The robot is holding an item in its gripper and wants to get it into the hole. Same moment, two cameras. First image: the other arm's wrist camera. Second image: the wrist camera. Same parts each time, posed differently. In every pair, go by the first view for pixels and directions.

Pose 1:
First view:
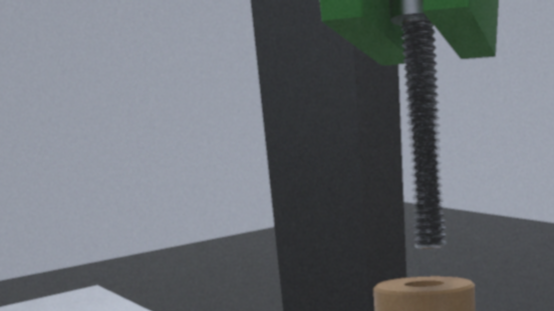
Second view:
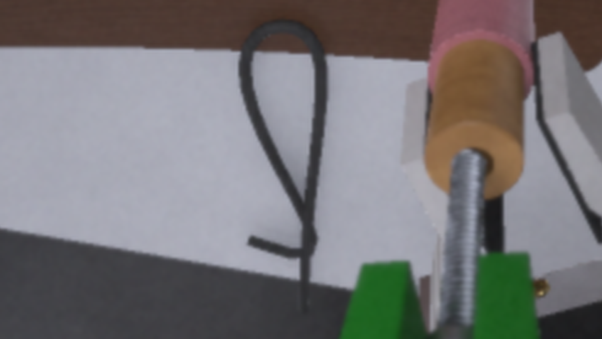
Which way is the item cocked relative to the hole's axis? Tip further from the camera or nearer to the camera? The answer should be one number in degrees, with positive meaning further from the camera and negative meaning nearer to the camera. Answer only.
+3
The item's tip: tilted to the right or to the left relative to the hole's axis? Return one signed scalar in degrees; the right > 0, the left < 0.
+1
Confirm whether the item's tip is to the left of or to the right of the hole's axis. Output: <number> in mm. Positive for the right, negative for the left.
+1.1
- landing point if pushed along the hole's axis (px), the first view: [431, 279]
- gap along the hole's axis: 5.1 mm

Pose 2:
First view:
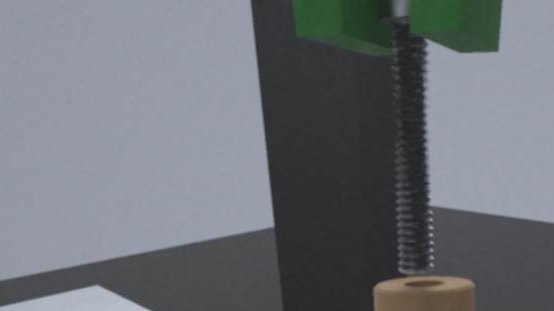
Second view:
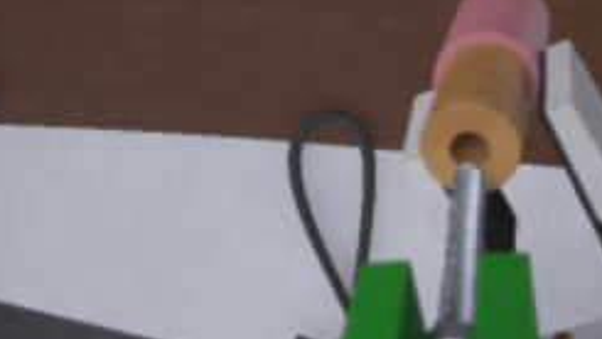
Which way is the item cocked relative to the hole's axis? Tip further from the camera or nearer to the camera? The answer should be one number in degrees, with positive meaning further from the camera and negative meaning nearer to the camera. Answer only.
+8
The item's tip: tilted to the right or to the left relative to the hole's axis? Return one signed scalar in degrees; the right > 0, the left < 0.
-1
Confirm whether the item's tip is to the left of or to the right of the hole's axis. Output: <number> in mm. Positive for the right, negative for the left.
-1.1
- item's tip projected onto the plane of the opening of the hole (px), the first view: [416, 287]
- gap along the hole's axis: 2.4 mm

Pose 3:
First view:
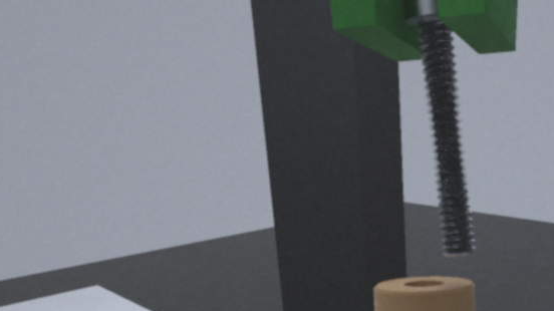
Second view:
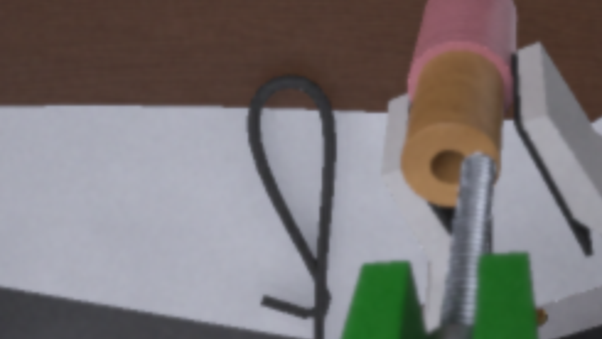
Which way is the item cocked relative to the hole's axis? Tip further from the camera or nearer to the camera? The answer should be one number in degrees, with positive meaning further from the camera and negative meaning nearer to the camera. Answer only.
+5
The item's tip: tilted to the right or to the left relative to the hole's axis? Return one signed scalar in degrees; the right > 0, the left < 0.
+5
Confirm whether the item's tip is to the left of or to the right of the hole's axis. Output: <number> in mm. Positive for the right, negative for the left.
+5.4
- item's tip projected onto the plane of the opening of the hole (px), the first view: [460, 281]
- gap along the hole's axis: 4.1 mm
